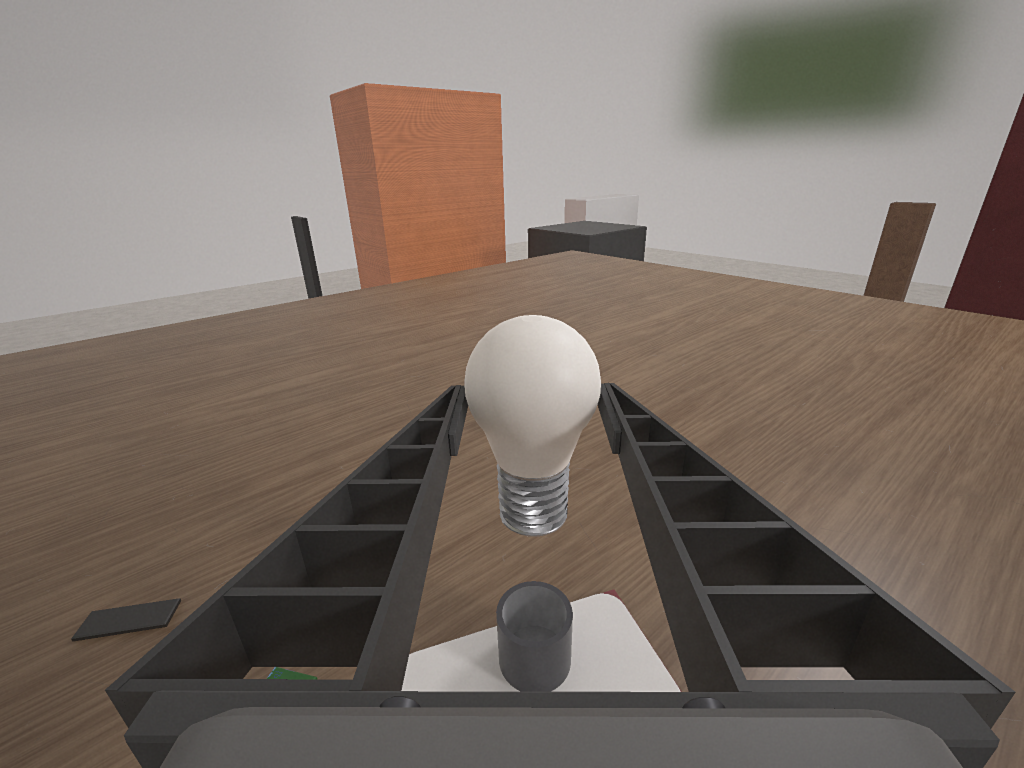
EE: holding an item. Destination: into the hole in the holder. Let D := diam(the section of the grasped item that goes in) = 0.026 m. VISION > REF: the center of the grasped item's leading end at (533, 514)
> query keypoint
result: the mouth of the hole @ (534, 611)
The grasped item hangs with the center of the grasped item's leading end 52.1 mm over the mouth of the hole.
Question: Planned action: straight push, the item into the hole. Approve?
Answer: Yes. It's lined up and straight, so slide it straight in.
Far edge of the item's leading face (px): (533, 494)
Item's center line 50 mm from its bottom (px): (532, 394)
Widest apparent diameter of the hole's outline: 64 px
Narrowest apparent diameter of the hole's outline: 55 px
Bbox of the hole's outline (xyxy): [502, 585, 566, 641]
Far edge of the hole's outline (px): (534, 585)
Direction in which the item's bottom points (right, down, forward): [0.03, 0.91, 0.42]
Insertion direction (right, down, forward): [0.03, 0.91, 0.42]
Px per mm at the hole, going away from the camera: 2.1
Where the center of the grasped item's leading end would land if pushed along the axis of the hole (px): (534, 611)
